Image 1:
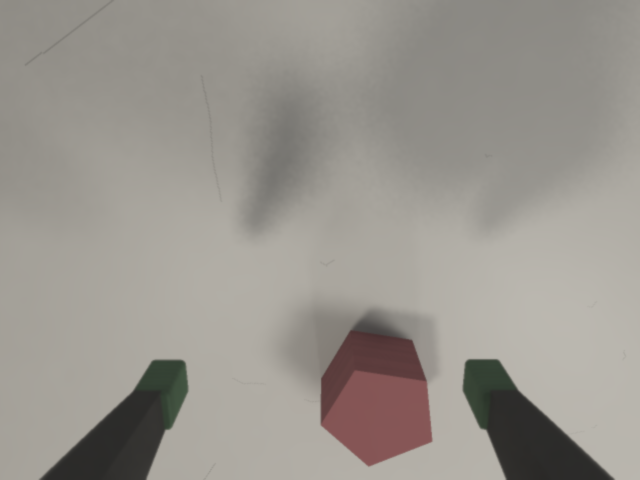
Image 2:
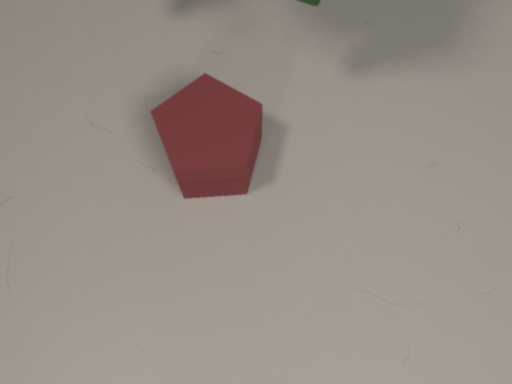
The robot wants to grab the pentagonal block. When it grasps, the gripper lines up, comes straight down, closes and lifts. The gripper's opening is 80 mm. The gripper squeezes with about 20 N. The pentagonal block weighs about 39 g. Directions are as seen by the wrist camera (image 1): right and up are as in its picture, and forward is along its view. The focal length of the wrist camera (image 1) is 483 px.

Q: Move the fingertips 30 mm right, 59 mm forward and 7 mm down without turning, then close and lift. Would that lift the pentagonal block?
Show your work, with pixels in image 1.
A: Open fingertips: (299, 352) and (494, 352)
Their height above the table: 16 mm
Way in: clear.
The fingers overlap it by 16 mm from their tips.
They only catch its edge, so the first finger pushes it aside.
Answer: No

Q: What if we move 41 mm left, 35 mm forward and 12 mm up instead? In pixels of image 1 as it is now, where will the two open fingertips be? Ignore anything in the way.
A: (100, 315) and (320, 314)

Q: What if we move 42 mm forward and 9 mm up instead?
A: (218, 320) and (429, 319)

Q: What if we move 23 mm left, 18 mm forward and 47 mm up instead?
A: (134, 219) and (377, 218)
